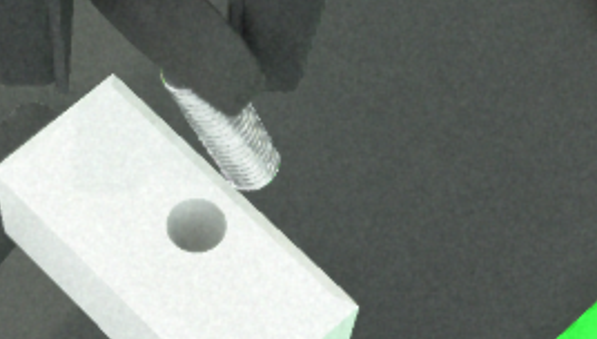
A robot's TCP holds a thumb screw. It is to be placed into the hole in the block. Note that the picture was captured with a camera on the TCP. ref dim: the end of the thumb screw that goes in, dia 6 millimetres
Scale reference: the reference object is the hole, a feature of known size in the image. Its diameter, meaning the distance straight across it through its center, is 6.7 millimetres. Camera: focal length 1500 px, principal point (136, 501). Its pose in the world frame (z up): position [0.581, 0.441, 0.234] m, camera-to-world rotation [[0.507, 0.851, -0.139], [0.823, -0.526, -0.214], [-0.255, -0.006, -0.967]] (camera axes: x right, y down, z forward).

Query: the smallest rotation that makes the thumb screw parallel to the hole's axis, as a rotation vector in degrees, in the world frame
[-18, 9, -6]
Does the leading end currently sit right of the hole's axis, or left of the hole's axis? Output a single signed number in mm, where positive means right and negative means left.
5.4
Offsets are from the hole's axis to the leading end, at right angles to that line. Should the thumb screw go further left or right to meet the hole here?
left
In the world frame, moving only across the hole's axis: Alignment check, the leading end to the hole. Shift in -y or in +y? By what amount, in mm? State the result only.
5.1 mm -y
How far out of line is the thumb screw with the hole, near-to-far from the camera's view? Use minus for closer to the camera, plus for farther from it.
+1.7 mm
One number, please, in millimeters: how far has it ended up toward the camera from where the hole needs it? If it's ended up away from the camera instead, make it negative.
-1.7 mm
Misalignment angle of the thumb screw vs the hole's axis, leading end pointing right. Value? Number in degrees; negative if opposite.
21
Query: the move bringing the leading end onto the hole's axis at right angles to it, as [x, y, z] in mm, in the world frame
[-1.8, -5.1, 1.7]
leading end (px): (252, 166)
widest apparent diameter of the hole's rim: 61 px
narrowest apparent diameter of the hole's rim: 55 px
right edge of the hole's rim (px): (227, 227)
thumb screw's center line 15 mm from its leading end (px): (204, 87)
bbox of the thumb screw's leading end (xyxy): [226, 140, 280, 191]
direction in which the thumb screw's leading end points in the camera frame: [0.37, 0.29, 0.88]
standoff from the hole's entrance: 10.2 mm
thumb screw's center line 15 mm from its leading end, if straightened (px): (262, 81)
